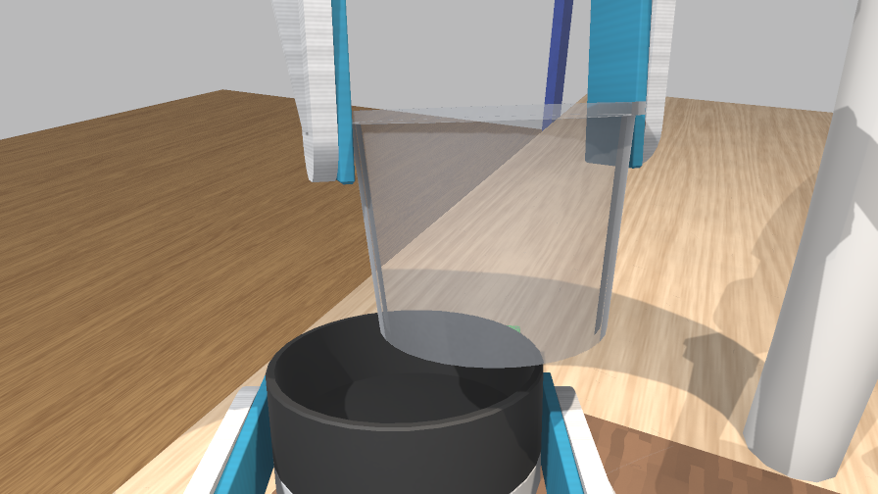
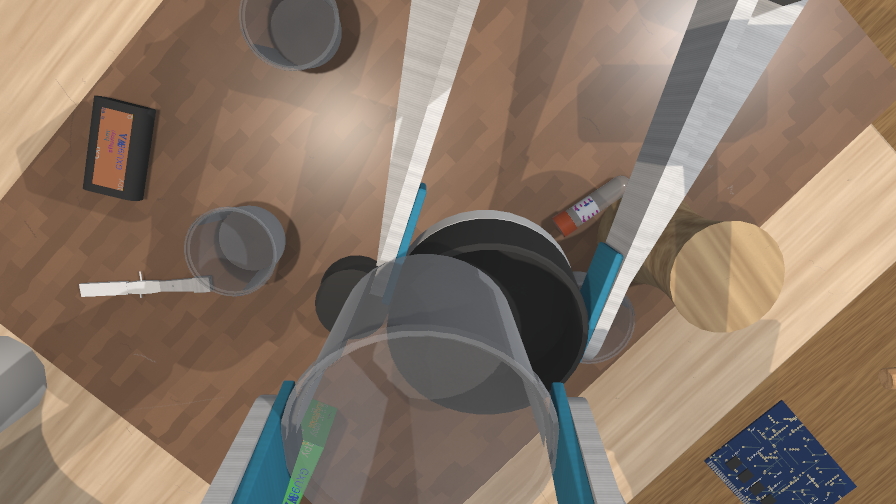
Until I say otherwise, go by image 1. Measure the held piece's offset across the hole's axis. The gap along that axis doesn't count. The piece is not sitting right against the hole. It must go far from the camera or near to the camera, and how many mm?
Far from the camera, by 0.7 mm.
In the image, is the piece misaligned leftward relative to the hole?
No
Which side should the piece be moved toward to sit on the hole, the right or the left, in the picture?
left
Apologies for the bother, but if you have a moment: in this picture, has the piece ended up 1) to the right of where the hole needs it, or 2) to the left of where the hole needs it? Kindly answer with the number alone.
1
